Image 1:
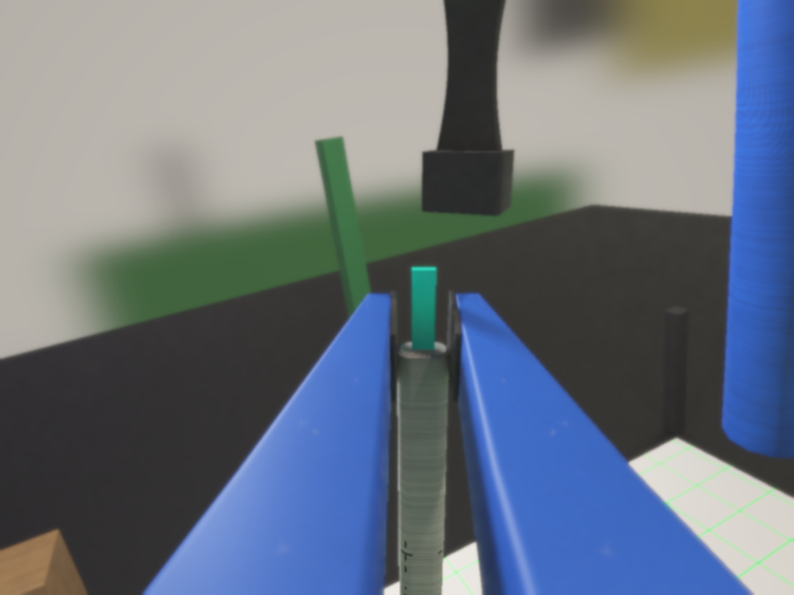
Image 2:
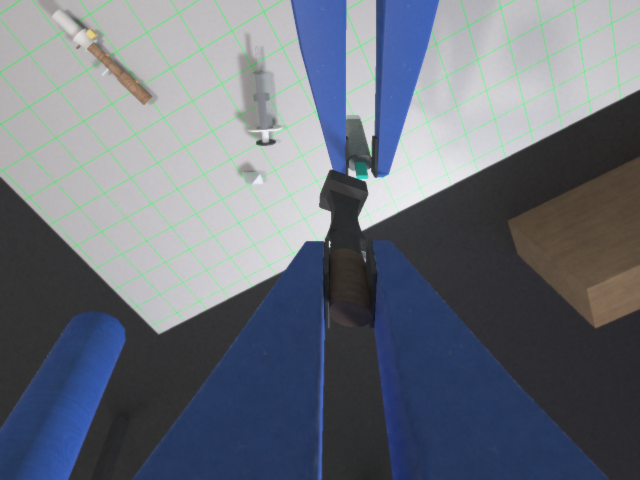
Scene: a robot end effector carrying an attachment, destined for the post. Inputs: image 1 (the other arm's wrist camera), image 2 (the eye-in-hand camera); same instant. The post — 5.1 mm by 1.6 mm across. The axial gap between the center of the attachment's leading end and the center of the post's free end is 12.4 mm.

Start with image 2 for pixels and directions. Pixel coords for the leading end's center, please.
(342, 188)
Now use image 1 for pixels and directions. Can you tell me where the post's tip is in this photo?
(423, 268)
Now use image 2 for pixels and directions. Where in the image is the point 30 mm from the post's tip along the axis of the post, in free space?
(367, 206)
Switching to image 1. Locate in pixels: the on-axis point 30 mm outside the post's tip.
(425, 118)
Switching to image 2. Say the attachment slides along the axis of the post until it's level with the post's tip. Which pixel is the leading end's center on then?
(342, 177)
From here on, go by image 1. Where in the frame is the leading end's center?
(466, 209)
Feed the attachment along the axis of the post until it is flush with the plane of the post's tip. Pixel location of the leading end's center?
(464, 268)
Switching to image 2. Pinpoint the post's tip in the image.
(362, 177)
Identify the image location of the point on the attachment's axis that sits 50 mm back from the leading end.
(346, 251)
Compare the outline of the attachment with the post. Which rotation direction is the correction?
Counterclockwise
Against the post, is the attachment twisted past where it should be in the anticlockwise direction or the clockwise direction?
clockwise
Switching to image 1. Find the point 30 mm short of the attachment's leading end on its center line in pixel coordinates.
(472, 47)
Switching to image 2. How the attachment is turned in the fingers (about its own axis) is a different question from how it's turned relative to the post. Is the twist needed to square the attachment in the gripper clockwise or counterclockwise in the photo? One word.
counterclockwise
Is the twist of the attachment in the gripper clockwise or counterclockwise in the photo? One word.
clockwise
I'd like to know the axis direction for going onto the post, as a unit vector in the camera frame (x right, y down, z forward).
[0.03, -0.48, 0.87]
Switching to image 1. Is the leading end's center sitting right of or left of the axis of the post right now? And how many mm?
Right, 9 mm
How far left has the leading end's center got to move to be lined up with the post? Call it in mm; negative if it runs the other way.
9
